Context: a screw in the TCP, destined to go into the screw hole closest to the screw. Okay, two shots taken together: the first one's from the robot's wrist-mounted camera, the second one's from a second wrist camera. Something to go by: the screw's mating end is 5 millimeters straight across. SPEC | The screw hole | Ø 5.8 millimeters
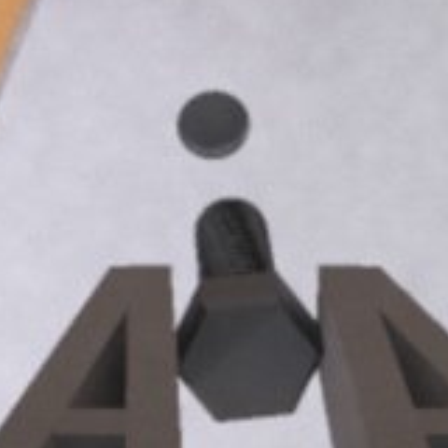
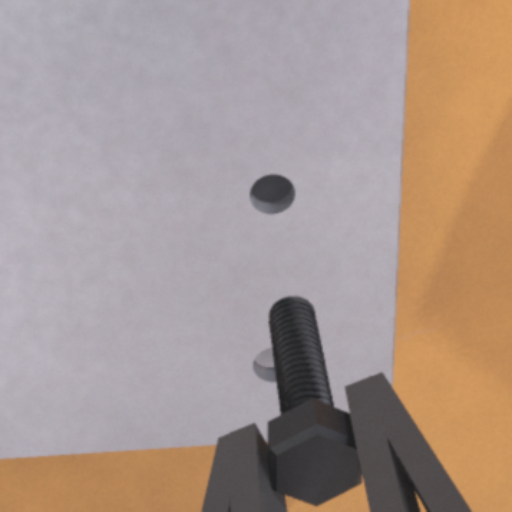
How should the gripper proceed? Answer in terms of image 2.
It's lined up and straight, so slide it straight in.
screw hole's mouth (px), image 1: (213, 125)
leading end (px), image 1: (230, 229)
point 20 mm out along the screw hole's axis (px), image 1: (225, 218)
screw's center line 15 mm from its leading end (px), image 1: (243, 324)
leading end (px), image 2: (291, 314)
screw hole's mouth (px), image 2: (272, 194)
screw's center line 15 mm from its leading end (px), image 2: (309, 425)
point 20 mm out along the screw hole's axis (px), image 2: (289, 294)
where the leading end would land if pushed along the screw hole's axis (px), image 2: (271, 196)
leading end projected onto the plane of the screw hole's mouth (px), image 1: (216, 121)
